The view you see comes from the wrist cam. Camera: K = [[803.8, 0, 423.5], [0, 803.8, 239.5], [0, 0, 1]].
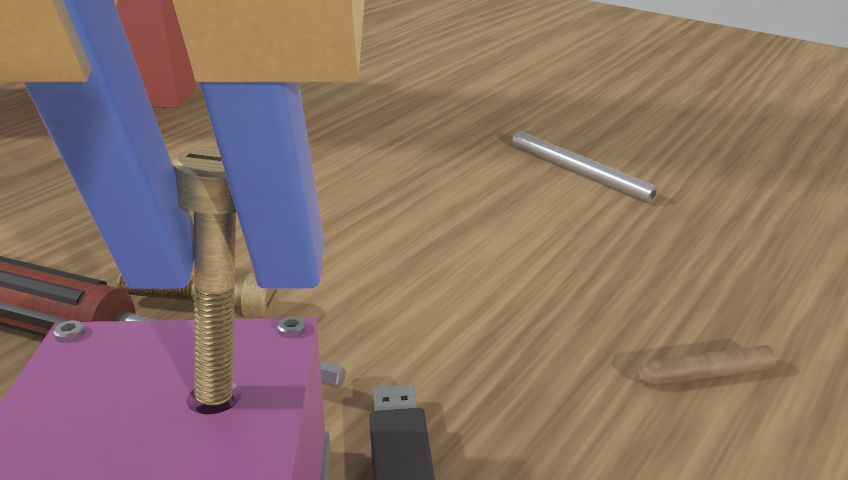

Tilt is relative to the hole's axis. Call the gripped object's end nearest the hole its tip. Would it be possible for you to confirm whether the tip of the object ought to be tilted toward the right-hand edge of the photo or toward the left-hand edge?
It ought to be tilted toward the right-hand edge.

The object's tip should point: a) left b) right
b

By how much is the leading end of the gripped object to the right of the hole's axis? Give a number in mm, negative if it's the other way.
0.0

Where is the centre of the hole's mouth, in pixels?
(214, 397)

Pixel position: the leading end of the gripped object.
(213, 394)

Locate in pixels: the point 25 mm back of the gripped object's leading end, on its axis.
(214, 292)

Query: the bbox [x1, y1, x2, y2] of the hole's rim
[194, 385, 234, 409]

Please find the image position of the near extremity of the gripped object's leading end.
(215, 405)

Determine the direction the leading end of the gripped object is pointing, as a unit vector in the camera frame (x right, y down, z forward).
[-0.12, 0.90, 0.42]

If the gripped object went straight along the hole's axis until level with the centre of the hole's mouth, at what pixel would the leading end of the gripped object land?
(214, 397)

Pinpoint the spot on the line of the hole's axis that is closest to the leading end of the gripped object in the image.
(213, 394)
